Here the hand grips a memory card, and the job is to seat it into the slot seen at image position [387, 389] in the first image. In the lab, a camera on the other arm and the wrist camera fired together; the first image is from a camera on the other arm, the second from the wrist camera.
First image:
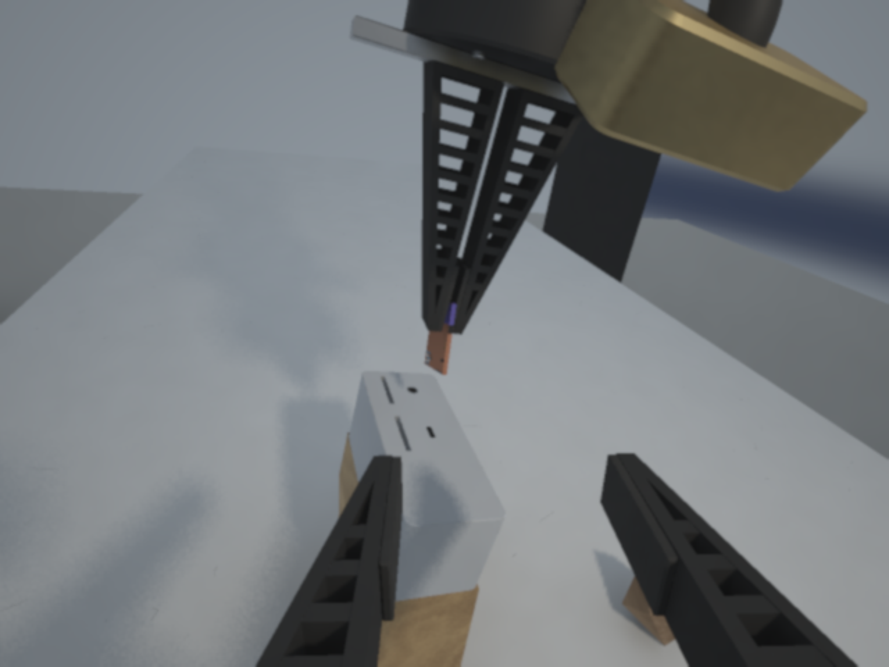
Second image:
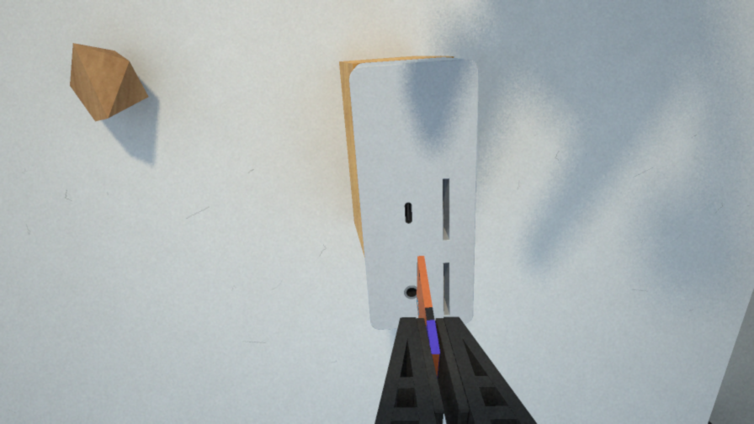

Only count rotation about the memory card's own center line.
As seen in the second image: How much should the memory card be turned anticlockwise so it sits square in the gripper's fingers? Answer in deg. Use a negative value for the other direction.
-4.0
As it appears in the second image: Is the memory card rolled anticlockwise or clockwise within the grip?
Anticlockwise
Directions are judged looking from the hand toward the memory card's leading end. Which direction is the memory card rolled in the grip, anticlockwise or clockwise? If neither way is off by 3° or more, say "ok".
Anticlockwise
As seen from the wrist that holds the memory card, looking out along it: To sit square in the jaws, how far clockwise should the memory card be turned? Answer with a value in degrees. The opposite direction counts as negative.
4.0
